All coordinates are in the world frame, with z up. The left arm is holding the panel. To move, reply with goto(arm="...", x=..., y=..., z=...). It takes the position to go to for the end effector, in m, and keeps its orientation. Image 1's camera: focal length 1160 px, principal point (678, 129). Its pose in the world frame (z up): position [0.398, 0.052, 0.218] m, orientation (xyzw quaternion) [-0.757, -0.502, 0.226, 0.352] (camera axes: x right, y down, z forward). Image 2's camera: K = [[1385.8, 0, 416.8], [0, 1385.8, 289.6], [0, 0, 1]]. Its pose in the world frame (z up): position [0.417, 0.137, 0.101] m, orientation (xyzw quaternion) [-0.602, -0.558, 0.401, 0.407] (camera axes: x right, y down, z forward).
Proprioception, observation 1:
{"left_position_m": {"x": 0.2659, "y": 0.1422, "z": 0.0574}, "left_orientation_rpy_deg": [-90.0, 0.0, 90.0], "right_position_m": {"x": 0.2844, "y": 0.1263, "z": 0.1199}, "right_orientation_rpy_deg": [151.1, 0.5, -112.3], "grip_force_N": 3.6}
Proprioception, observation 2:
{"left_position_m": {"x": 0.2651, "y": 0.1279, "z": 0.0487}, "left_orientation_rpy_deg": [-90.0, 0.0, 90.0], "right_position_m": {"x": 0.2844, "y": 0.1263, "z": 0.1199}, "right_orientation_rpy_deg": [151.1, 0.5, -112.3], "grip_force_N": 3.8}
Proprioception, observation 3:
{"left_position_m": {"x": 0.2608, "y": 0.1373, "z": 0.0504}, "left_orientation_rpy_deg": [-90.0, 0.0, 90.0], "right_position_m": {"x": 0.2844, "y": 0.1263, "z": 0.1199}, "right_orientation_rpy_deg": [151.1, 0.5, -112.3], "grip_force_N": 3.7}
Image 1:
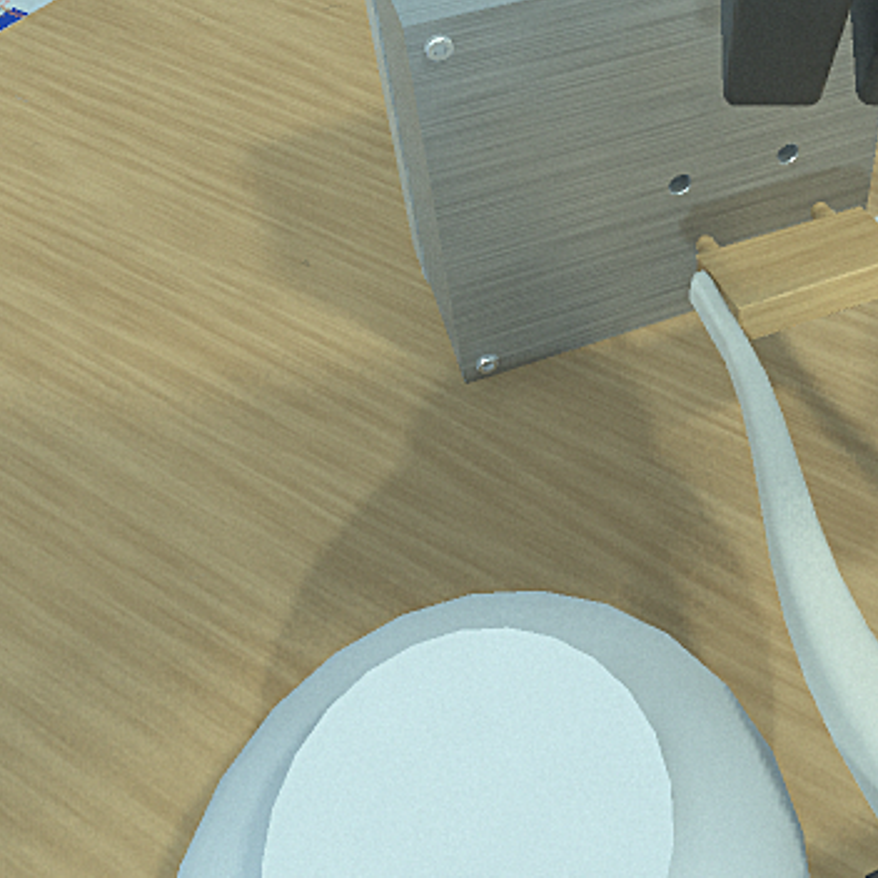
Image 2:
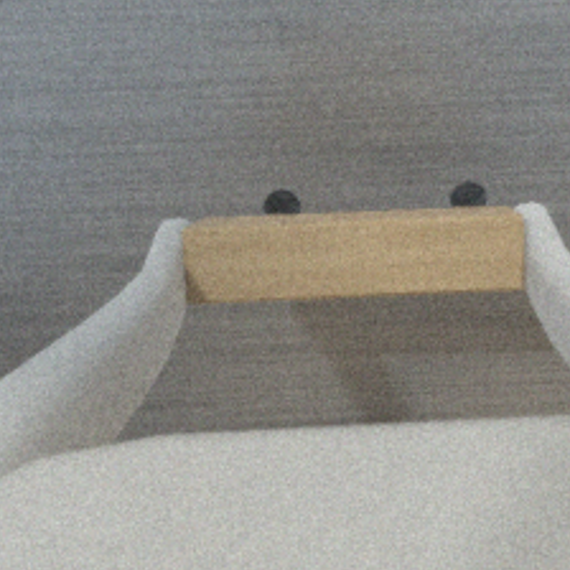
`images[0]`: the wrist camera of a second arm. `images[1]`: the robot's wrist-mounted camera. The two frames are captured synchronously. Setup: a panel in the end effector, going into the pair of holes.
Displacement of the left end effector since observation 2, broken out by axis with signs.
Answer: {"x": -0.0043, "y": 0.0094, "z": 0.0017}
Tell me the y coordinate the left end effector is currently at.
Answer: 0.1373 m
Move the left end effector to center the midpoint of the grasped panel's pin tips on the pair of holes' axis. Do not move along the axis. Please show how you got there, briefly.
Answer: Now at {"x": 0.2608, "y": 0.1373, "z": 0.0504}
Move by {"x": 0.0000, "y": 0.0029, "z": -0.0010}
x: 0.2608 + 0.0000 = 0.2608
y: 0.1373 + 0.0029 = 0.1402
z: 0.0504 - 0.0010 = 0.0494
So: goto(arm="left", x=0.2608, y=0.1402, z=0.0494)
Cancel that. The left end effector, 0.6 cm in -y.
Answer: goto(arm="left", x=0.2608, y=0.1313, z=0.0504)
